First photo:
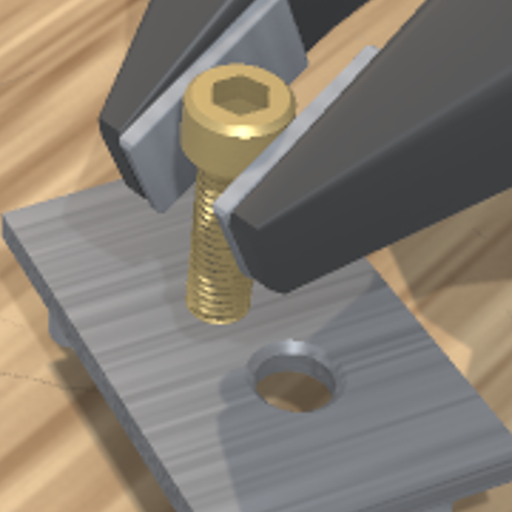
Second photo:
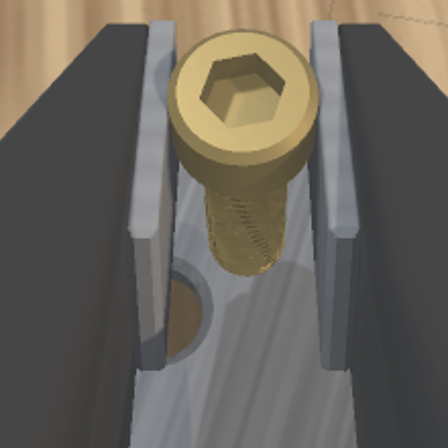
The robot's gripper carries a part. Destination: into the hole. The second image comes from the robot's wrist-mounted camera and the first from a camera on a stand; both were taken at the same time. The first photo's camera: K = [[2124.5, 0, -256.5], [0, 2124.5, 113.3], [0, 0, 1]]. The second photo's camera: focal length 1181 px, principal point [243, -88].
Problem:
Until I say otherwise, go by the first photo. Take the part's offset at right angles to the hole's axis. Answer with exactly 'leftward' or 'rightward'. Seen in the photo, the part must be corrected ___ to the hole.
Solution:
rightward

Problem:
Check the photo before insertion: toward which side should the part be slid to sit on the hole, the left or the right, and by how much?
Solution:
The right, 7.6 mm

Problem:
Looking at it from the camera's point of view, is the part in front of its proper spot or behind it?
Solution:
behind

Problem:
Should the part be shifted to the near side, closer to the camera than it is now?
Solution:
Yes

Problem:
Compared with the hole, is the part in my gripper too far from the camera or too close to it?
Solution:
It's too far from the camera.
